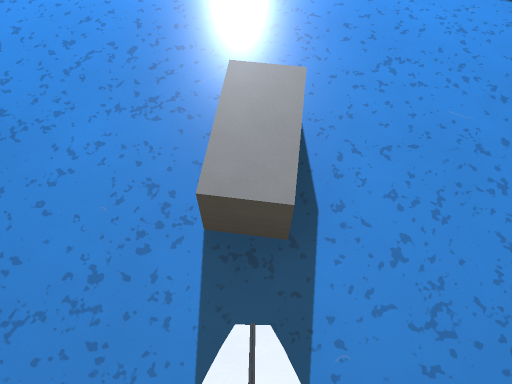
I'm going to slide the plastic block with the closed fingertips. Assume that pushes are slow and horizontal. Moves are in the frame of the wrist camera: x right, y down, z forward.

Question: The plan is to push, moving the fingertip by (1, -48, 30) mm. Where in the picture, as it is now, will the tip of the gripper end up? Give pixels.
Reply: (255, 191)

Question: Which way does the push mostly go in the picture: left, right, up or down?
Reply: up

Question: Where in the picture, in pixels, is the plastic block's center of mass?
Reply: (257, 145)

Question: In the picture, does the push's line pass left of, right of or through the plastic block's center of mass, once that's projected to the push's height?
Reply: Through it

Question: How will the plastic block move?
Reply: It slides along with almost no turn.
